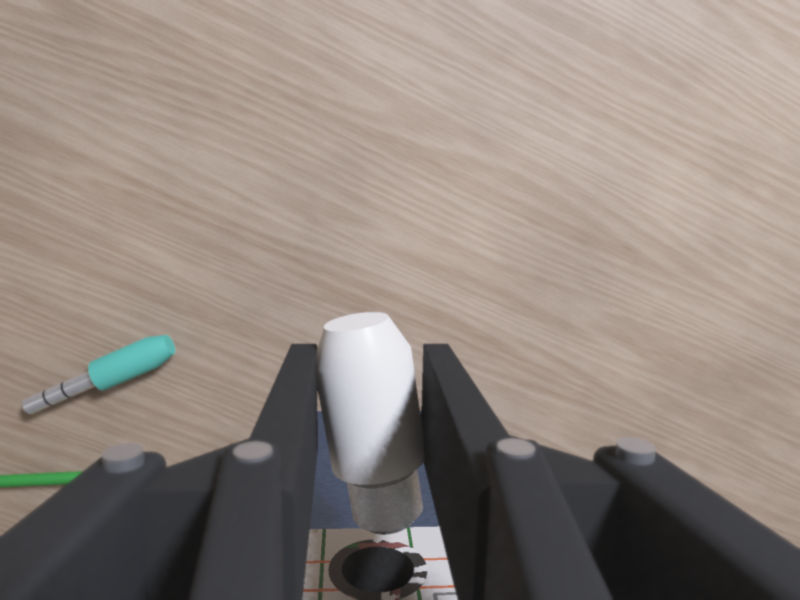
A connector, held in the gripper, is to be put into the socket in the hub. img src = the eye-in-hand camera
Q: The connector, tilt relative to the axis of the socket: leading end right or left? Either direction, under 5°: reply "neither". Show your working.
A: Leading end at (389, 520)
30 mm back along its center line: (367, 387)
If it were straight, that would be at (392, 385)
The difference has a component of 24.8 px left
At about 4.97 px/mm, that's 24.8 / 4.97 = 5.0 mm
Its rear end leans asin(5.0 / 30) = 10° that way, so its leading end points right
Final answer: Right
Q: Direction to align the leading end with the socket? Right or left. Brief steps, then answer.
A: Leading end at (389, 520), socket at (378, 568)
Gap along the axis ≈ 10.2 mm
Pushed straight in, it lands at (388, 563)
Its miss has a component of 10.5 px right
Scale that way ≈ 4.69 px/mm
Offset = 10.5 / 4.69 = 2.2 mm
Final answer: Left
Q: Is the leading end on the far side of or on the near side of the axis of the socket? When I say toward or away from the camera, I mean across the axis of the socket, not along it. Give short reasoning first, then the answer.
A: Leading end at (389, 520), socket at (378, 568)
Gap along the axis ≈ 10.2 mm
Pushed straight in, it lands at (388, 563)
Its miss has a component of 5.5 px to the far side
Scale that way ≈ 2.96 px/mm
Offset = 5.5 / 2.96 = 1.9 mm
Final answer: Far side
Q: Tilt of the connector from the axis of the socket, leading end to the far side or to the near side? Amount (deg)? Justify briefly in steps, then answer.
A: If it were straight, the connector would be seen about 58° from end-on
It's seen about 59° from end-on
Its rear end leans 59 - 58 = 1° to the far side, so its leading end points to the near side
Final answer: Near side, 1°
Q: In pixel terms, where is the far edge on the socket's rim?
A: (378, 546)
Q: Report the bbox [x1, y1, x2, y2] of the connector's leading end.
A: [365, 506, 413, 534]
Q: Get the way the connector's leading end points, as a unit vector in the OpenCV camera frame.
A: [0.15, 0.97, 0.21]
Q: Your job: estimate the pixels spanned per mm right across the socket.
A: 4.7
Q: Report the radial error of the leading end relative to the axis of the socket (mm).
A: 2.9 mm
